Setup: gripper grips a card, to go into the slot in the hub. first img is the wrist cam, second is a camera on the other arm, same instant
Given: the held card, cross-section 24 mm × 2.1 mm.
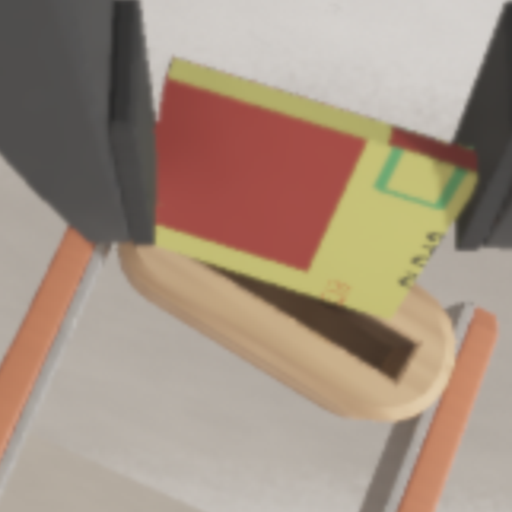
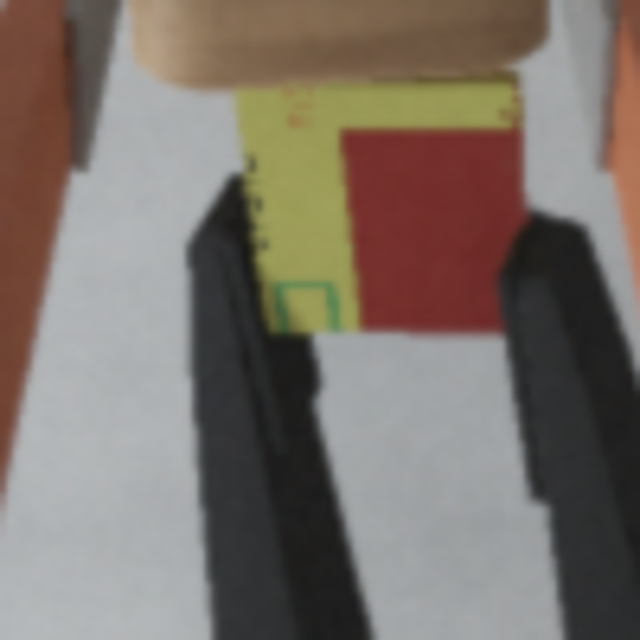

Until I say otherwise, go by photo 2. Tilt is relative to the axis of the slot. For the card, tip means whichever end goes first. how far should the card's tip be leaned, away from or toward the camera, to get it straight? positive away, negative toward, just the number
+15.5°
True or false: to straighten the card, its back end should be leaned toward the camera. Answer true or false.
true
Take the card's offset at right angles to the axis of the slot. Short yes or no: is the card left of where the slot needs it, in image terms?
No
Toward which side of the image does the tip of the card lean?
Left
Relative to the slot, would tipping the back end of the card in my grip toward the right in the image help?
No
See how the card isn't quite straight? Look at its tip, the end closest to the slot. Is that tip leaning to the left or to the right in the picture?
Left
